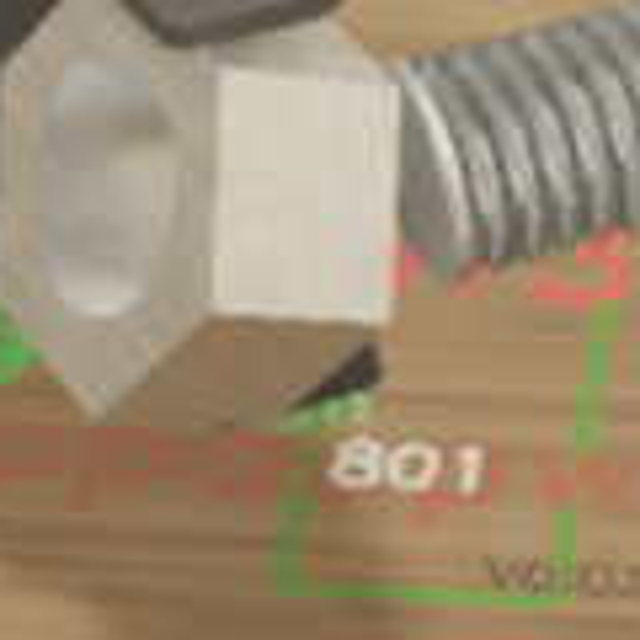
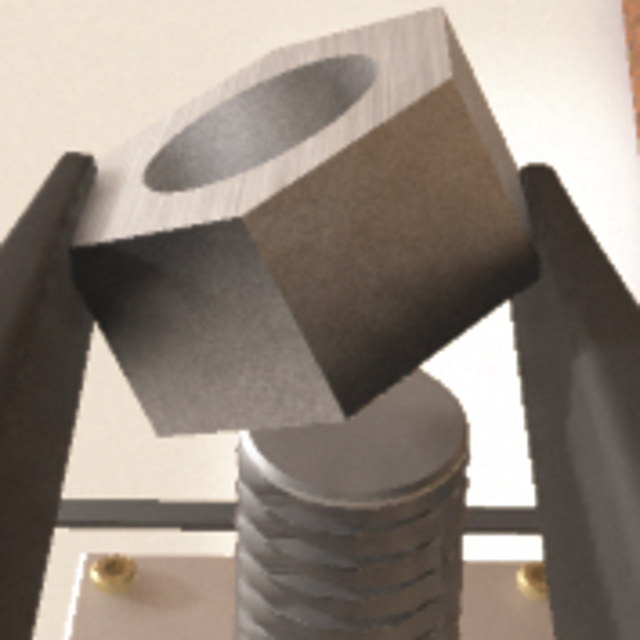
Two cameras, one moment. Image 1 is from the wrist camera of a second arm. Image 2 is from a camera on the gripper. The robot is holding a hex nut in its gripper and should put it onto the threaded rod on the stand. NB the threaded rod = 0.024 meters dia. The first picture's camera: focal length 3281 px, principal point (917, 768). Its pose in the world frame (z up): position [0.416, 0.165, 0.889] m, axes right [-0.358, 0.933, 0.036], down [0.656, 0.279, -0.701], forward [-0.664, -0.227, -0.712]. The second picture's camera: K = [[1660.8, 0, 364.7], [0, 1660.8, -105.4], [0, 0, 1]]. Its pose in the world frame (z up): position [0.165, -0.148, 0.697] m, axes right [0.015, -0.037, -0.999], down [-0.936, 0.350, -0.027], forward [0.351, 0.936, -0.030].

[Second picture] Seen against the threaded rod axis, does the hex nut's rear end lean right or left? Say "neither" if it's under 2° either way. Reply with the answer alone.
left
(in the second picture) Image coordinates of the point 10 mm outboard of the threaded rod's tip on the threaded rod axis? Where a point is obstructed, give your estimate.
(358, 332)
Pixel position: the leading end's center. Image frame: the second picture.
(352, 302)
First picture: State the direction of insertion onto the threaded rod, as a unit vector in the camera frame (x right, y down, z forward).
[0.88, -0.32, 0.36]
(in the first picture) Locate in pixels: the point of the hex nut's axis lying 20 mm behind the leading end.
(105, 187)
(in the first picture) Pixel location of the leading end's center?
(280, 203)
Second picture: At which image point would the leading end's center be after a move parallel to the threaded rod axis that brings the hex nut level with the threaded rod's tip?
(347, 421)
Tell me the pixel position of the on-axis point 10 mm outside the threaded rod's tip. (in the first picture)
(318, 202)
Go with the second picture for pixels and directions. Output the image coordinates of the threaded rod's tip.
(354, 417)
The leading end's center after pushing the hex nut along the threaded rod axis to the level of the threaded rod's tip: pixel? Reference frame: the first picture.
(409, 168)
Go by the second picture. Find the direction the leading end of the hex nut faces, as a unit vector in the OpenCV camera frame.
[0.42, 0.89, 0.19]
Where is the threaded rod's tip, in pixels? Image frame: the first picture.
(412, 177)
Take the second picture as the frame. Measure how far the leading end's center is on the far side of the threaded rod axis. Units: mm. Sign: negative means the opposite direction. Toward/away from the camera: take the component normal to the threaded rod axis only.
-0.6
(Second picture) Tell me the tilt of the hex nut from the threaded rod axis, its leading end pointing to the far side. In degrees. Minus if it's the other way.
-8
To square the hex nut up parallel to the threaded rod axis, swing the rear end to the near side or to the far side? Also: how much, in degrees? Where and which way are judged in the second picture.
near side, 8°
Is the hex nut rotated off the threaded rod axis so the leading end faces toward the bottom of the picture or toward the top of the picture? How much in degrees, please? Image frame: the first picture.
down, 16°
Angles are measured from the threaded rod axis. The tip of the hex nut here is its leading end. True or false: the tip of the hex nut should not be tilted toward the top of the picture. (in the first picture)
False
